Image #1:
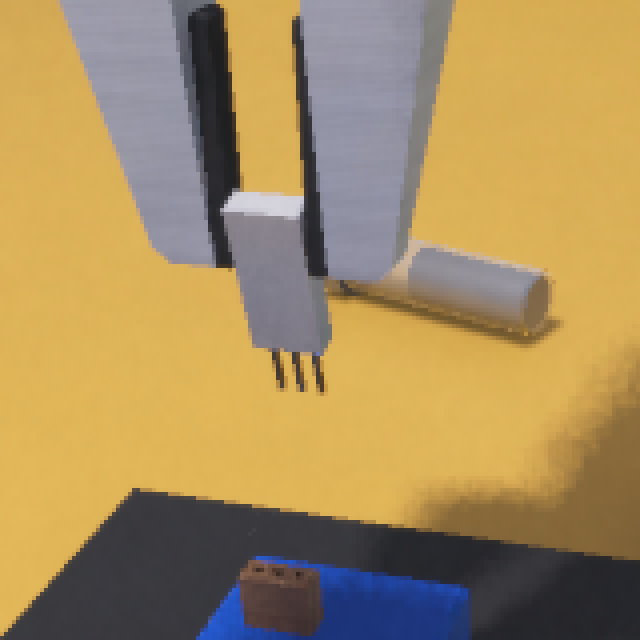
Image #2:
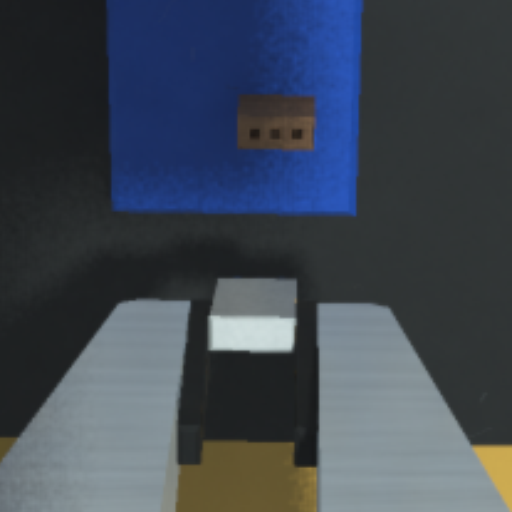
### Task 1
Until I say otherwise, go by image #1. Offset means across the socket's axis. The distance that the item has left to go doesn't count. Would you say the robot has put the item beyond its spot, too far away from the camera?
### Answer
Yes
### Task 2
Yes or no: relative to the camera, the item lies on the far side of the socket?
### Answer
Yes
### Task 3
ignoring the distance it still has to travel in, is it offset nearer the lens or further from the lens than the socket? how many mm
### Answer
further from the lens, 8.2 mm
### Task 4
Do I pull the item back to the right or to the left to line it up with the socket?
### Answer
left
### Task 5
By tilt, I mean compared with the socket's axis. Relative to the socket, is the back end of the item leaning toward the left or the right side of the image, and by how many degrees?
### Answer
Toward the left side, 5.0 degrees
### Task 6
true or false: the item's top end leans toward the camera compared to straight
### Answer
true
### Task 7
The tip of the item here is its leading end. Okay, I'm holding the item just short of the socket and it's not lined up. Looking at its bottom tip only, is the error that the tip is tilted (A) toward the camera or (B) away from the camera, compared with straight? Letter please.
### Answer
B
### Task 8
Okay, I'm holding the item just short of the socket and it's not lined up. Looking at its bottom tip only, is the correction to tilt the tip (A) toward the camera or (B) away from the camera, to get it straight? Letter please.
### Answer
A
